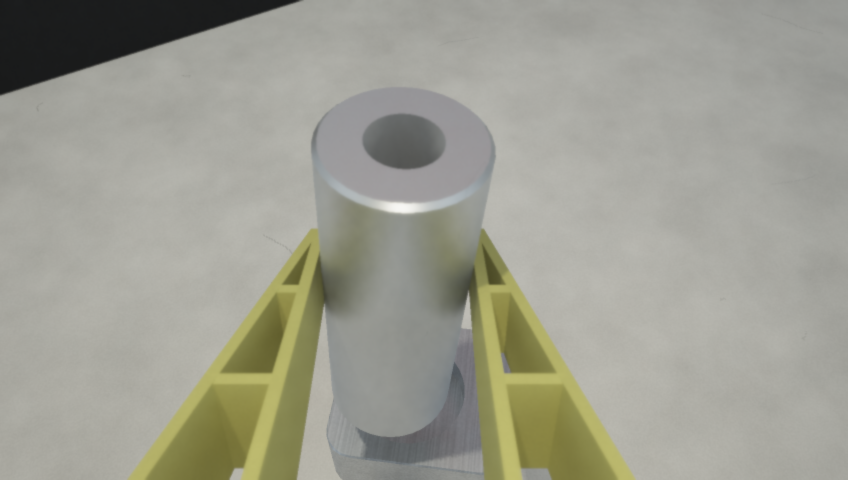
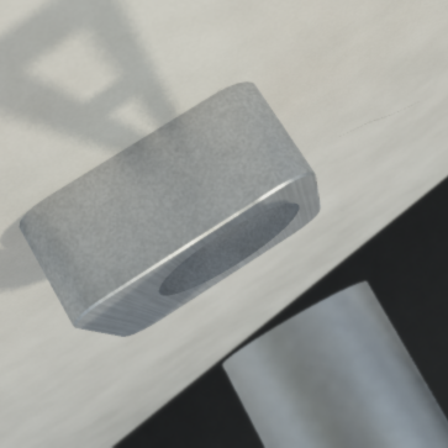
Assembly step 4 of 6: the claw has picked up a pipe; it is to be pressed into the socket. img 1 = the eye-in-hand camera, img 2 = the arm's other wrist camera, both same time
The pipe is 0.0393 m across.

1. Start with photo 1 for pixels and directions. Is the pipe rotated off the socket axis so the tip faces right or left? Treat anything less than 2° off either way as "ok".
Left
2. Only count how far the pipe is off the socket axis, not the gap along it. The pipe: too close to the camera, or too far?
Too close
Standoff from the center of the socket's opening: 25.9 mm
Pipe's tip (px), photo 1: (390, 380)
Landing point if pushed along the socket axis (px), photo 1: (393, 414)
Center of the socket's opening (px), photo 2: (231, 249)
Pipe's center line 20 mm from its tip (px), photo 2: (337, 399)
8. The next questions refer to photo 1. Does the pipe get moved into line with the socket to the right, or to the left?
right
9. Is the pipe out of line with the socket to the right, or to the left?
left
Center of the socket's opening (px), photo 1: (408, 389)
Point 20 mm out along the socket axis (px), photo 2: (271, 315)
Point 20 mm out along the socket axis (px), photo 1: (408, 362)
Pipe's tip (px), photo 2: (296, 323)
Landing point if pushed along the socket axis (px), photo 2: (239, 233)
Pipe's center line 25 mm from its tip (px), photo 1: (392, 341)
